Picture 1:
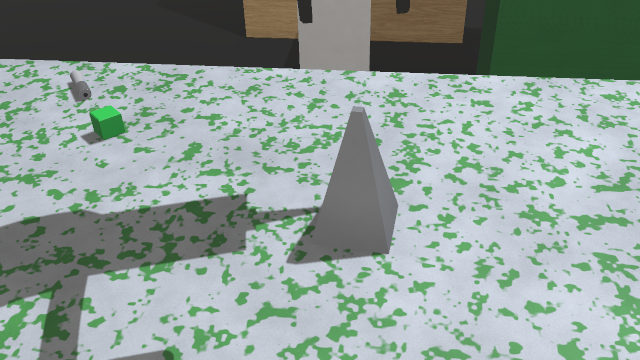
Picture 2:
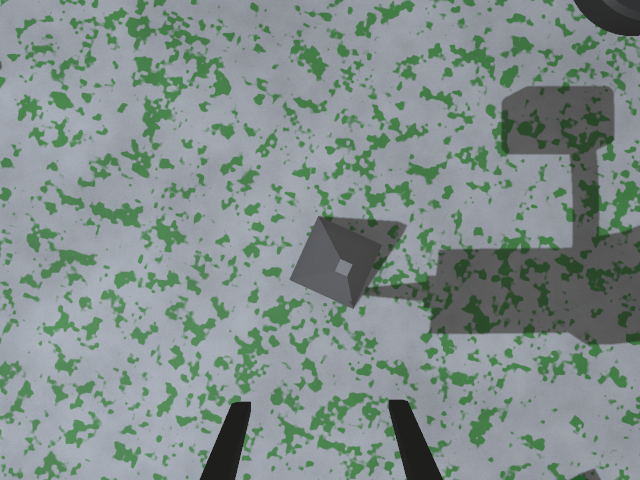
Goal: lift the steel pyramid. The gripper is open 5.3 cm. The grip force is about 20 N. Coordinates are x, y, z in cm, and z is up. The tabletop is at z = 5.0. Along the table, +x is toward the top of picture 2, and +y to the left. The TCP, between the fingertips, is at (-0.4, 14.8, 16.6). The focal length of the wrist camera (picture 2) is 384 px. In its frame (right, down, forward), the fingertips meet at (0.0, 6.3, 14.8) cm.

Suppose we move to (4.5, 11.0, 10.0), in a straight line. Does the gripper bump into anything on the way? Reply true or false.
true
